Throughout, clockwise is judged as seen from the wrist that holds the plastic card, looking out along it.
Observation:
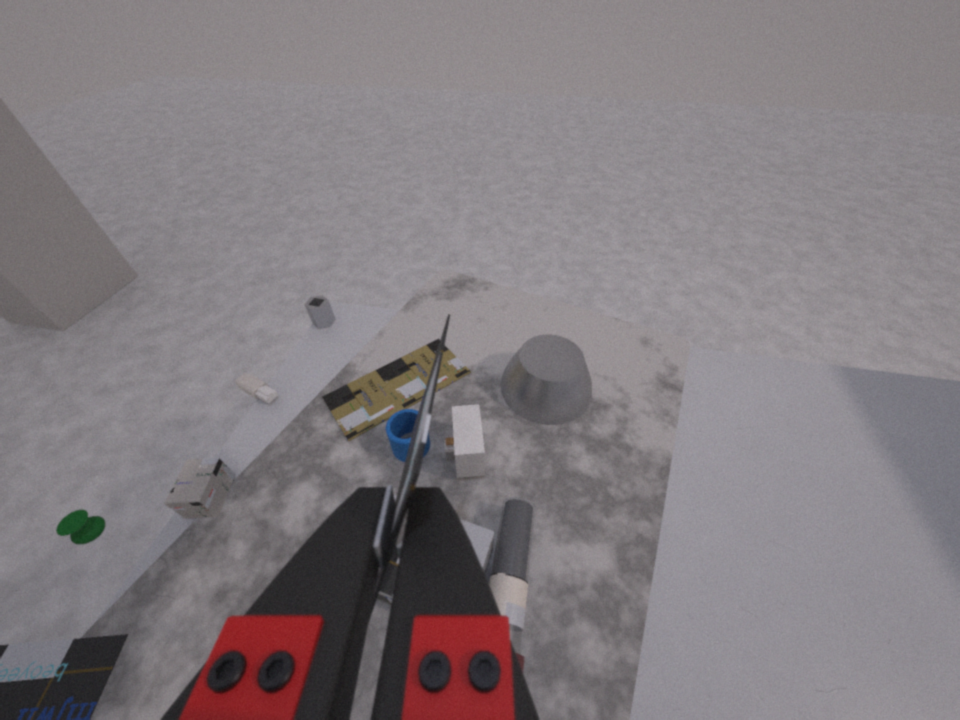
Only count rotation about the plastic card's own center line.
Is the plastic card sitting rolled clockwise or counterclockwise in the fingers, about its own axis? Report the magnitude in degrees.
18 deg clockwise
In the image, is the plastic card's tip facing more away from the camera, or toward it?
Away
